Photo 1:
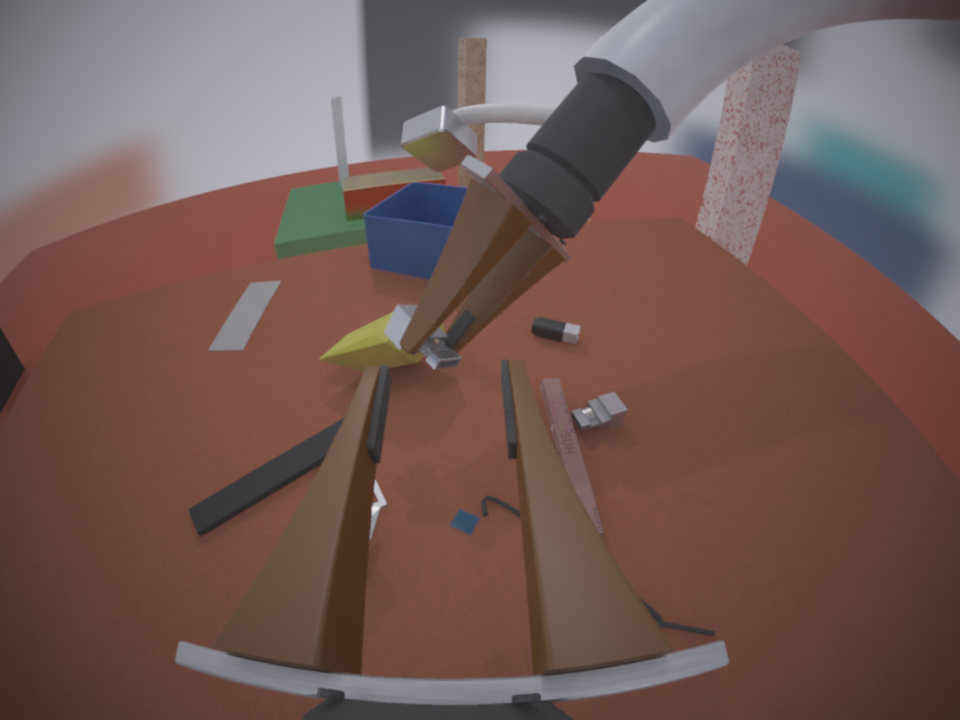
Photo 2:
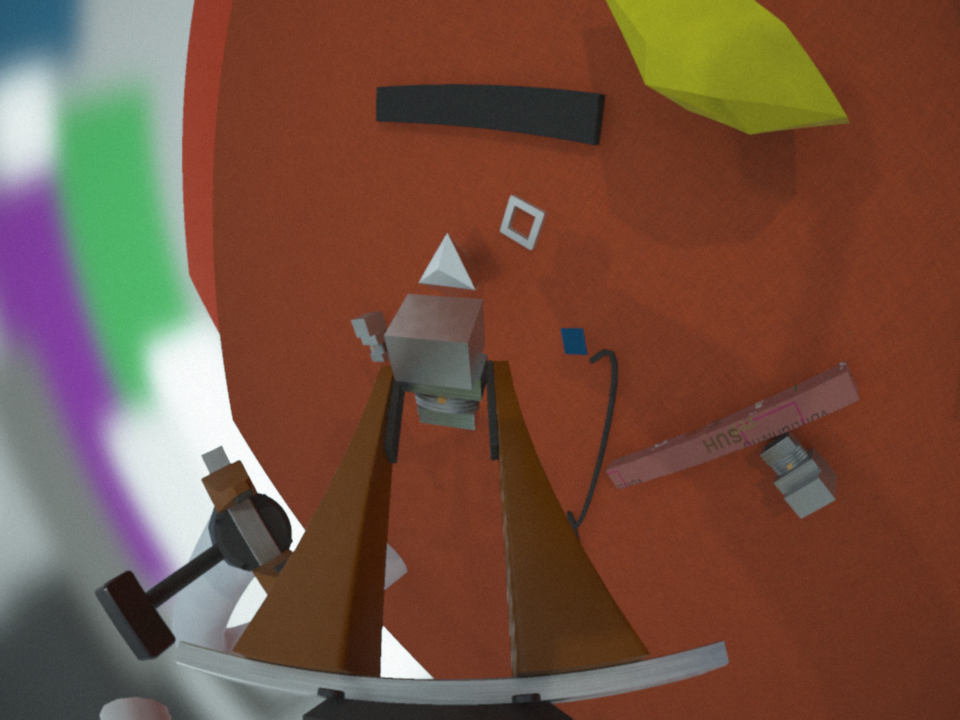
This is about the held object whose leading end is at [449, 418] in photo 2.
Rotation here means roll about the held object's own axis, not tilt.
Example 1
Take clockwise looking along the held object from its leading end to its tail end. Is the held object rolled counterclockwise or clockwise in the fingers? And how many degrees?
counterclockwise, 13.2°

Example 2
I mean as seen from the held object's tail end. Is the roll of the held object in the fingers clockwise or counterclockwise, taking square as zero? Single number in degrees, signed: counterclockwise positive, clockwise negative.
-13.2

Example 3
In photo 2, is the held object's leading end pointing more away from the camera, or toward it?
away

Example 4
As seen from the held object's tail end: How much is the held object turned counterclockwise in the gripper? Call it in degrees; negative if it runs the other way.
-13.2

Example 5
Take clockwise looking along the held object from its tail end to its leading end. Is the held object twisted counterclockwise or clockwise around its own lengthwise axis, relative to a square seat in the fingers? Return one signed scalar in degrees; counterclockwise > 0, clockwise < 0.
-13.2
